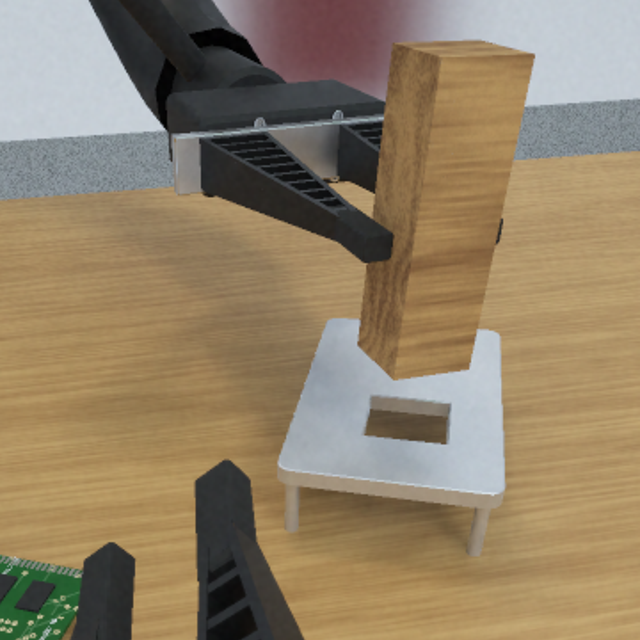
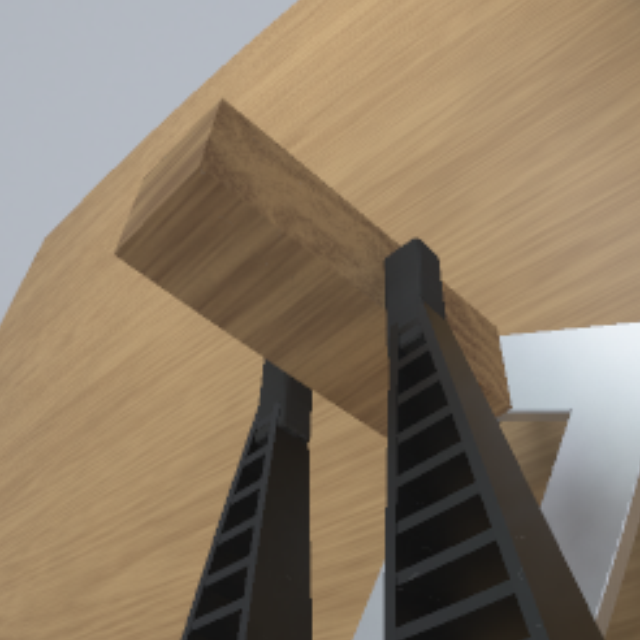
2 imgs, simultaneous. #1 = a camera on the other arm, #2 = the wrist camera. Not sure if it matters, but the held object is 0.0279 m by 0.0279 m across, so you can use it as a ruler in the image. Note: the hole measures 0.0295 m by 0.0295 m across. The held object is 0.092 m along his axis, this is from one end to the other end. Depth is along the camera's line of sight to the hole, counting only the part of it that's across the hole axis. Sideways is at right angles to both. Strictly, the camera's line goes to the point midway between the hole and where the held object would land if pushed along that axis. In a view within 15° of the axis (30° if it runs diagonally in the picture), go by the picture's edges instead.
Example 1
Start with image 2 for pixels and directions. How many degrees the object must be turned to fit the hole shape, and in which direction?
31.2° clockwise
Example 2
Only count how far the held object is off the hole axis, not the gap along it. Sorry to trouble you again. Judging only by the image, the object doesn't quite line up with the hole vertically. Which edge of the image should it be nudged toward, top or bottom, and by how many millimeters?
Bottom, 5.3 mm
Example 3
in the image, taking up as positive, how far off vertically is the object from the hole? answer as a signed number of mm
+5.3 mm
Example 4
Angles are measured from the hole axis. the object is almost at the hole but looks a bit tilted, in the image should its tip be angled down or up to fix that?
its tip should be angled down.
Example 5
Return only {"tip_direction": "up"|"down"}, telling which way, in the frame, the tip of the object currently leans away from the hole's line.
{"tip_direction": "up"}
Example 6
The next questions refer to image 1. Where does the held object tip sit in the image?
(411, 357)
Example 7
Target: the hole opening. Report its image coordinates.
(407, 418)
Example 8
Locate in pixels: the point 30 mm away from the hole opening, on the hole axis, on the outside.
(417, 342)
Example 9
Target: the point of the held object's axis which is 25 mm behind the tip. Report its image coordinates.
(423, 285)
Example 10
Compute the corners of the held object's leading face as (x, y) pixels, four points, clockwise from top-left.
(357, 345), (428, 335), (469, 369), (393, 380)
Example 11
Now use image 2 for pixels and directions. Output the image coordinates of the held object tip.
(461, 393)
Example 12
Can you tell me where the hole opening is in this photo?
(511, 458)
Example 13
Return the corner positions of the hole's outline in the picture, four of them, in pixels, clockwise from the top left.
(488, 412), (570, 410), (537, 512), (454, 504)
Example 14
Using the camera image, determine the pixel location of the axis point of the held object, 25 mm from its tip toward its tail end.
(393, 343)
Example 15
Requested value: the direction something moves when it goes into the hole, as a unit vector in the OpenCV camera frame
[0.64, 0.55, 0.53]
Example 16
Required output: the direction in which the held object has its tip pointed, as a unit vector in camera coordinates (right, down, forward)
[0.67, 0.53, 0.52]
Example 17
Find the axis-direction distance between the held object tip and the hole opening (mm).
26.9
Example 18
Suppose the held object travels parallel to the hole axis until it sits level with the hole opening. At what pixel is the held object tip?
(520, 441)
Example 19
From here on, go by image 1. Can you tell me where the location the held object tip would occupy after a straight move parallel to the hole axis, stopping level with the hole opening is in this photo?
(402, 425)
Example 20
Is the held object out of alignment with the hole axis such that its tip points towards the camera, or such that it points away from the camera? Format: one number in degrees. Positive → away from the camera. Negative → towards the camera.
-1.3
